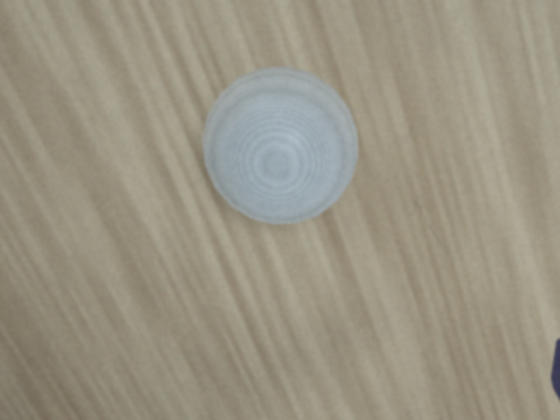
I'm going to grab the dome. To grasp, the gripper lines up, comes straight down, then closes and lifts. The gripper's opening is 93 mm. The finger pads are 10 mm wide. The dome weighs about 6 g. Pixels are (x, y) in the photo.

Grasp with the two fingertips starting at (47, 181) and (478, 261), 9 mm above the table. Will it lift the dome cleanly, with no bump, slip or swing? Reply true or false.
false
